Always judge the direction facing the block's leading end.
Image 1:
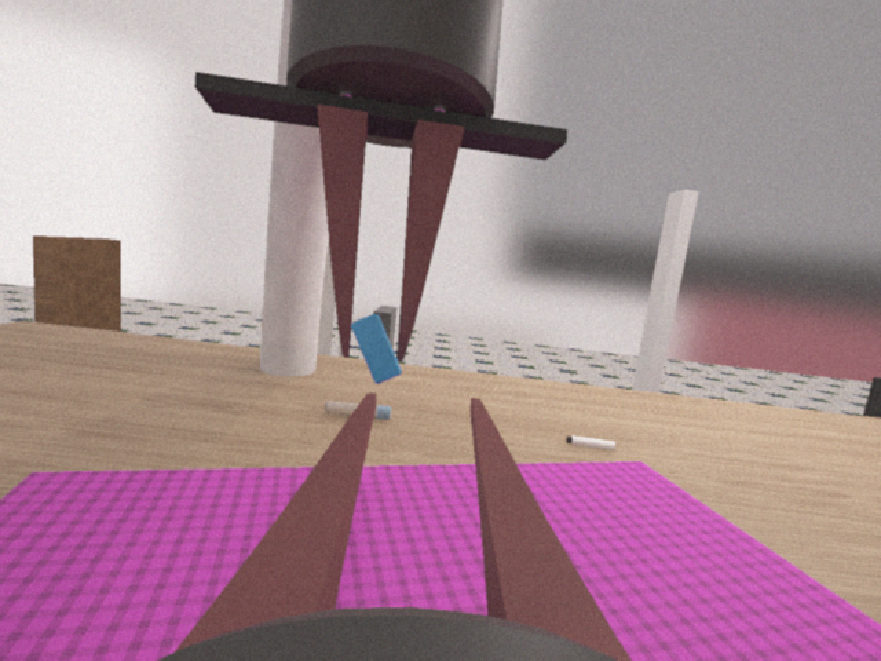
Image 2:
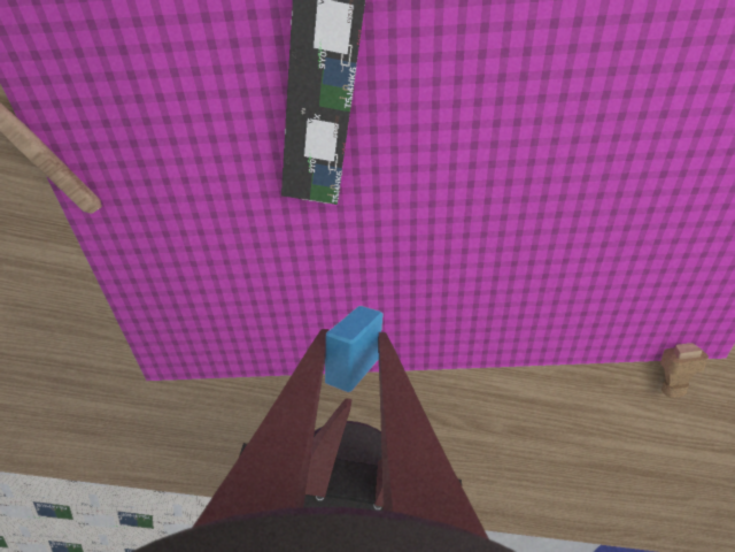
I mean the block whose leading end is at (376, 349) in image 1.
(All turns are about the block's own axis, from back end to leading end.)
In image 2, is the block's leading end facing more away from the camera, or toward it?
Away

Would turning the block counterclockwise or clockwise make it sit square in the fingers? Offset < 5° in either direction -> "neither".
Clockwise

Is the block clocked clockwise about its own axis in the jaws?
No
